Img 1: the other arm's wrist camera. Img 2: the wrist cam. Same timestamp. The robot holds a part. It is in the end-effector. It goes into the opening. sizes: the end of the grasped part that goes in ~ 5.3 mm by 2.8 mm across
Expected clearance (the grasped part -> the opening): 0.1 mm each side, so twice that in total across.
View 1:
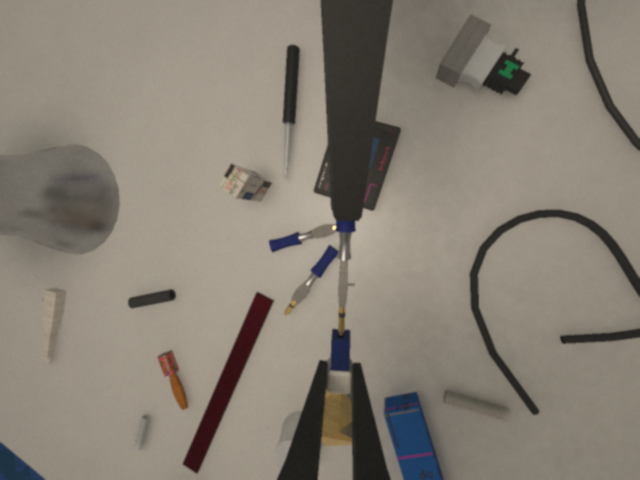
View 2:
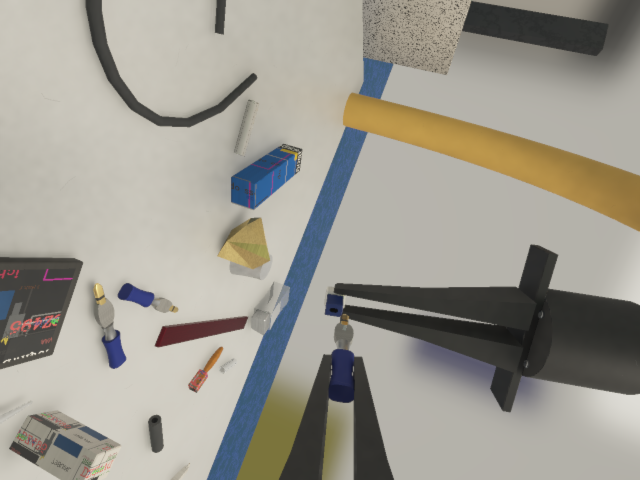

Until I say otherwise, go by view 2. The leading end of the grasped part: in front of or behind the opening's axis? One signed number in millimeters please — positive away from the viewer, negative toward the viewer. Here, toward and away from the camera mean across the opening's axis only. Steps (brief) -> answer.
View 2: leading end at (344, 314), opening at (333, 310)
View 1: leading end at (341, 334), opening at (341, 334)
Let g be the gap along the axis, d the offset away from view 2's camera, and s the offset to the right in view 2
s ≈ 6.9 mm
In view 2 it looks 1.9 mm out along the axis: 0.42 g + 0.91 d - 0.03 s = 1.9
In view 1 it looks 0.1 mm out along the axis: 0.87 g - 0.03 d - 0.5 s = 0.1
Solving: g = 4.1 mm, d = 0.4 mm
Answer: +0.4
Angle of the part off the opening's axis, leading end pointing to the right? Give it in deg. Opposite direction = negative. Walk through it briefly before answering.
Leading end at (344, 314)
50 mm back along its center line: (342, 360)
If it were straight, that would be at (342, 360)
The difference has a component of 0.2 px to the right
At about 2.1 px/mm, that's 0.2 / 2.1 = 0.1 mm
Its back end leans asin(0.1 / 50) = 0° that way
Answer: 0
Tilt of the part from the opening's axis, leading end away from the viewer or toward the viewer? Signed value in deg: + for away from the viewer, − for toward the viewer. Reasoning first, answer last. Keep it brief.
If it were straight, the part would be seen about 26° from end-on
It's seen about 26° from end-on
Its back end leans 26 - 26 = 0°
Answer: 0
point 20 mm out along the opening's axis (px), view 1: (342, 293)
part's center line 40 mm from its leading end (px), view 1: (344, 245)
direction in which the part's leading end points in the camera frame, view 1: [-0.02, 0.97, 0.25]
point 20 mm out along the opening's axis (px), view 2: (332, 325)
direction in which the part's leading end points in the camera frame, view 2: [0.09, -0.23, 0.97]
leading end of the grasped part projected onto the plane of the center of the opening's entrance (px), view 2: (344, 311)
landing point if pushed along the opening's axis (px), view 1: (340, 342)
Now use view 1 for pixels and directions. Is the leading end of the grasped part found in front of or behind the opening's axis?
in front
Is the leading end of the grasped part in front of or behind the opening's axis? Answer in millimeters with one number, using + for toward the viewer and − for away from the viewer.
+6.9
